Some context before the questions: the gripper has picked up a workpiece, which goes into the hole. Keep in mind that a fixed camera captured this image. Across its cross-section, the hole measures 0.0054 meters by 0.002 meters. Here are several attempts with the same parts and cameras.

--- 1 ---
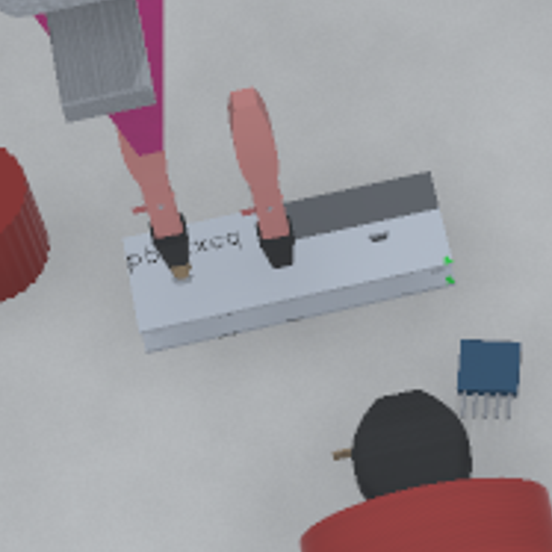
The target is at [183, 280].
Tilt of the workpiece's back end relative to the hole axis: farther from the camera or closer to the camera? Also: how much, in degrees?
0°
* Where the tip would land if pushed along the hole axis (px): [183, 280]

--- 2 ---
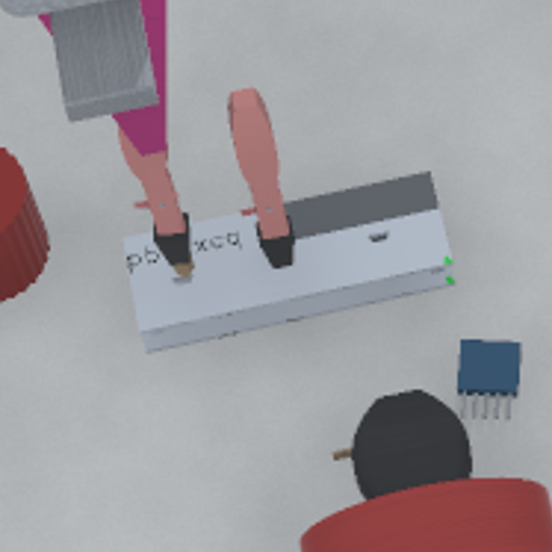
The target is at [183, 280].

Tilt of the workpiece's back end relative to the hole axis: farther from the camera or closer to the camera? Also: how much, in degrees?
0°

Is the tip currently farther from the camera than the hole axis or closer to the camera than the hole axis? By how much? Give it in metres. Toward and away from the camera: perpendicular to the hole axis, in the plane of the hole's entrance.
Farther, 0.001 m
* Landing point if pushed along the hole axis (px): [185, 275]

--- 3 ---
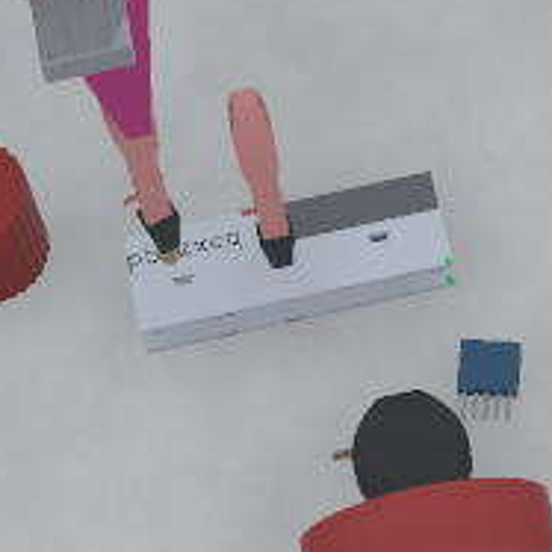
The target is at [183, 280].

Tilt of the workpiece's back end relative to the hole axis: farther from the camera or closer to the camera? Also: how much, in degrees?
0°

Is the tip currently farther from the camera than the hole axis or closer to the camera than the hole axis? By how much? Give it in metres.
Farther, 0.002 m
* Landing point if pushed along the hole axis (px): [176, 273]

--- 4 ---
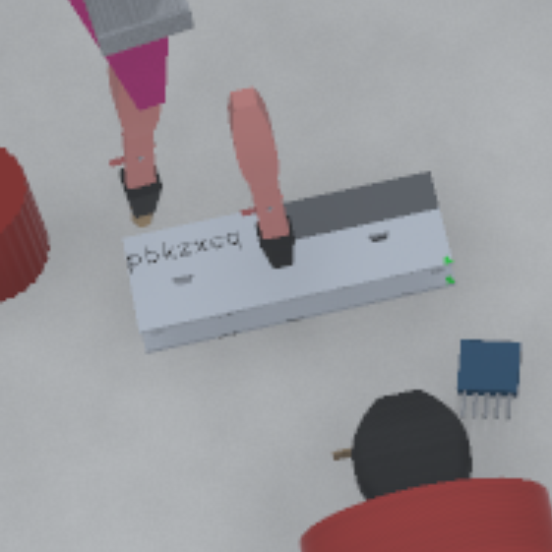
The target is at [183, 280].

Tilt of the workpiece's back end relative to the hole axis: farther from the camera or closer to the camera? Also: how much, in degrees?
Closer, 5°
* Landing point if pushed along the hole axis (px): [162, 284]

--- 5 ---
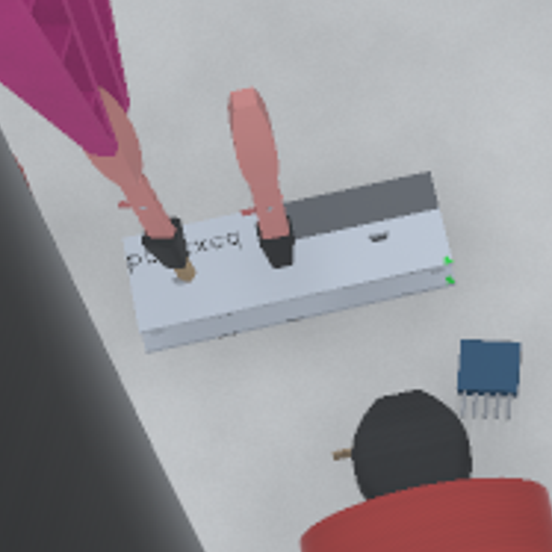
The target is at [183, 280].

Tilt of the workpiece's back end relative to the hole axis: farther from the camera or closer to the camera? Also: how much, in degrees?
Farther, 4°

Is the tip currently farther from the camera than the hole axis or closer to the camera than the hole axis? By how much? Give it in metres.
Closer, 0.001 m
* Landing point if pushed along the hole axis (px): [189, 284]

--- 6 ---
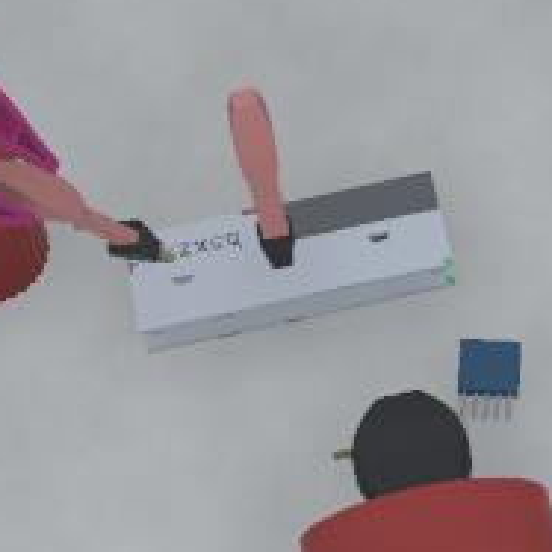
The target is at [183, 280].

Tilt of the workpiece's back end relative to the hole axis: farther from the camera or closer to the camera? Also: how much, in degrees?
Closer, 8°
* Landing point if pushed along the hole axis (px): [176, 280]

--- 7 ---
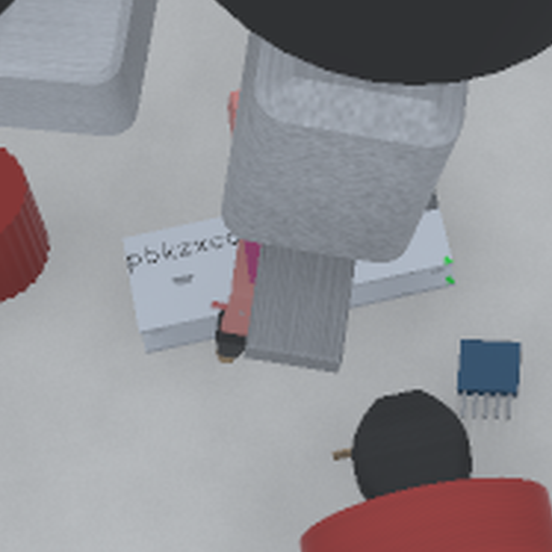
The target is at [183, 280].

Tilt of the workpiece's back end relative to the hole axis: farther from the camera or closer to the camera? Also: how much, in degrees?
Closer, 11°

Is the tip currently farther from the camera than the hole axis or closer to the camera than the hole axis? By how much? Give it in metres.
Closer, 0.027 m
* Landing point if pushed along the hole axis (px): [228, 375]

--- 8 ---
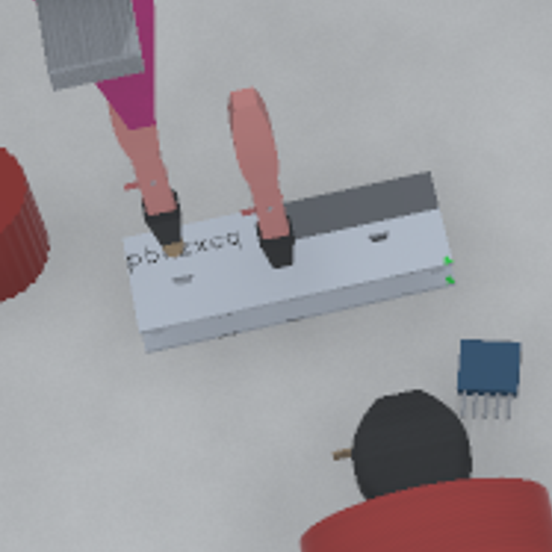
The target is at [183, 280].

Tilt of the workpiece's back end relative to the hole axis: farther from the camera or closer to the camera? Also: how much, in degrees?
0°

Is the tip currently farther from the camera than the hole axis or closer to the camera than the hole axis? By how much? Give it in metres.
0.000 m
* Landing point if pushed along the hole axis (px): [183, 280]
